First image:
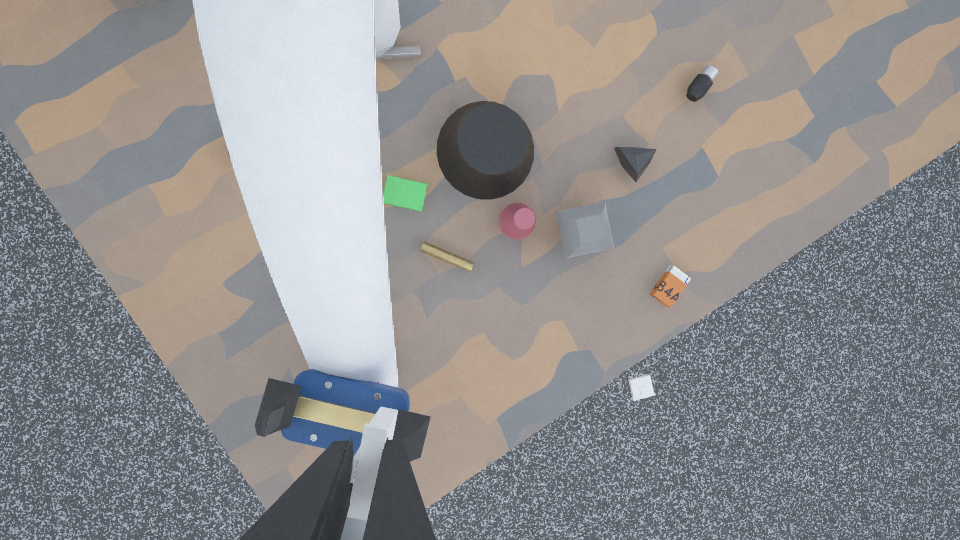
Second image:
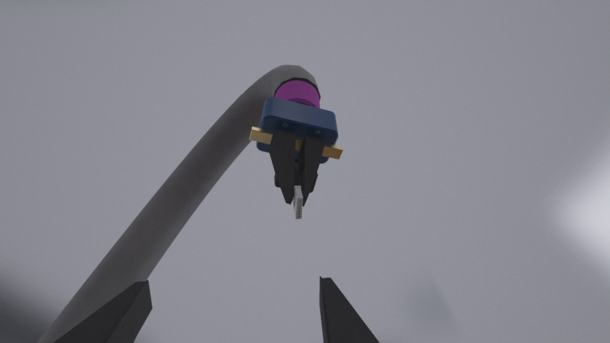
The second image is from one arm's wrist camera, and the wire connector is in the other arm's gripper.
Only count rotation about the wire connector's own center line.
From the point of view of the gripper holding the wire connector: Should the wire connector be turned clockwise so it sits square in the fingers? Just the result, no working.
No
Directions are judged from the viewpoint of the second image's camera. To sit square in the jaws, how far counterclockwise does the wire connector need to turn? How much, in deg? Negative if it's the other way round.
-11.7
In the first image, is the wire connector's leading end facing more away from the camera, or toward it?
Away
